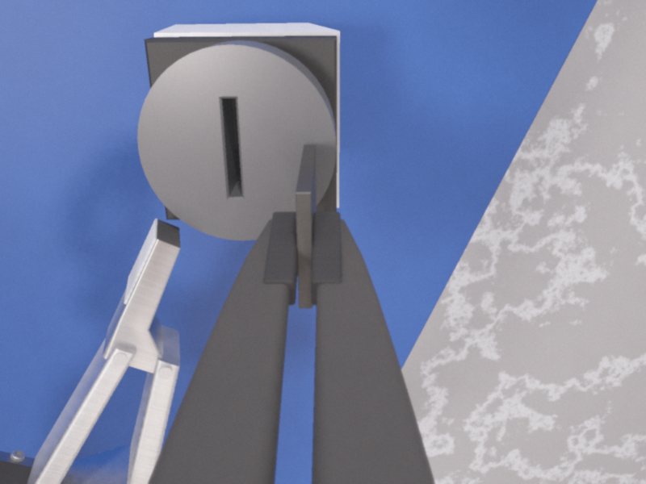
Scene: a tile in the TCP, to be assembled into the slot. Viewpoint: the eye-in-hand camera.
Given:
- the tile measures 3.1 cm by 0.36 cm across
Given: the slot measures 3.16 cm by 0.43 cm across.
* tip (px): [310, 192]
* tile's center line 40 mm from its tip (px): [305, 240]
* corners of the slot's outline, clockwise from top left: [221, 98], [235, 98], [242, 197], [228, 197]
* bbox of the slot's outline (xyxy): [221, 98, 242, 197]
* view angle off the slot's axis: 17 degrees
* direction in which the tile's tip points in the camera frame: [0.01, -0.39, 0.92]
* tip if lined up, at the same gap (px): [231, 150]
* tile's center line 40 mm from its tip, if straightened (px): [305, 240]
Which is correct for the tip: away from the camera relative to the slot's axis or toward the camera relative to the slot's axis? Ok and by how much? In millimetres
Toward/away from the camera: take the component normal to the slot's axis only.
away, 4 mm
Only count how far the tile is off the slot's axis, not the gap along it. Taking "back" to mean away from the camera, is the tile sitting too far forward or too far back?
too far back
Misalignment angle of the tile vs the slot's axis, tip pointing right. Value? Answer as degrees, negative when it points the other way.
0
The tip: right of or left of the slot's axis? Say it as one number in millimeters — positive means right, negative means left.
28
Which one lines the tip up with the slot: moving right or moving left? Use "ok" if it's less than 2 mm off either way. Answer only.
left
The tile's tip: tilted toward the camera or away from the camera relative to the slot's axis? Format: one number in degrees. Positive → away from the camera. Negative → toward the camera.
0
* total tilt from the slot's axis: 0 degrees
